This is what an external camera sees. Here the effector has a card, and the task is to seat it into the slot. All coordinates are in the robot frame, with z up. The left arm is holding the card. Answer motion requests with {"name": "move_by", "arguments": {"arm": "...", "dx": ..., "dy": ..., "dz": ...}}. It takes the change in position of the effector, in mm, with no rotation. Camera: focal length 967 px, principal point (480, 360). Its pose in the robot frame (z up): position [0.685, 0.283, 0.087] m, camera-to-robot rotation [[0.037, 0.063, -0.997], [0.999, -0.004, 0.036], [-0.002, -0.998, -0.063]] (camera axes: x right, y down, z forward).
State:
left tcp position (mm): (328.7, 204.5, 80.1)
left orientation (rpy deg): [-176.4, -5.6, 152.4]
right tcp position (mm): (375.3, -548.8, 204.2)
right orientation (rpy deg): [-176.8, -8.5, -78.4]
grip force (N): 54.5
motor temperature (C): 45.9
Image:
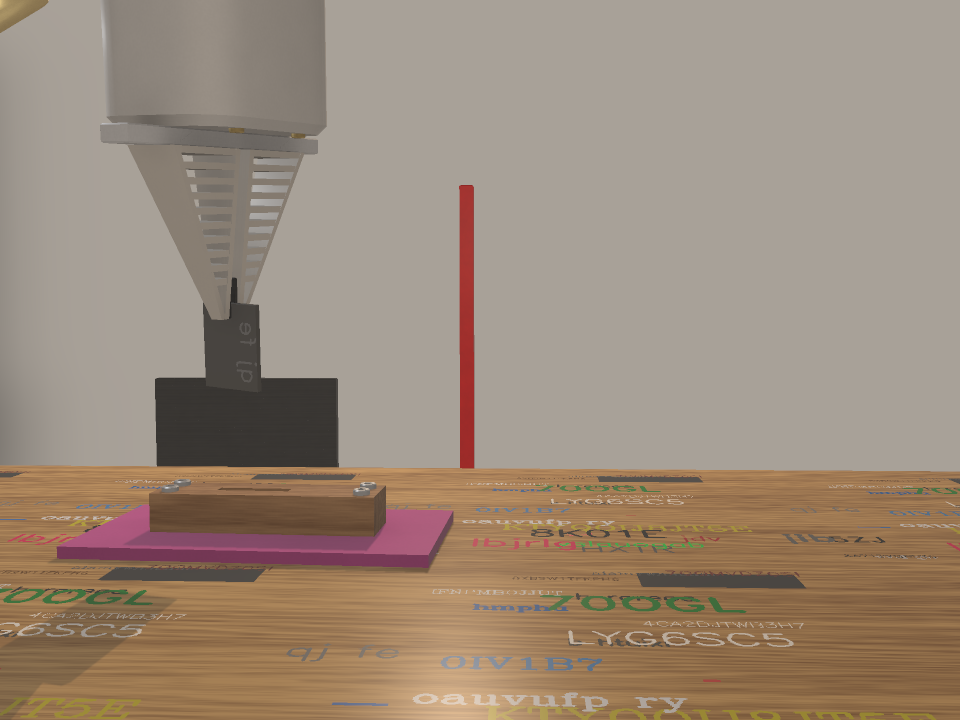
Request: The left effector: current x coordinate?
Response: 328.7 mm

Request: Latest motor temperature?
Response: 45.9 C
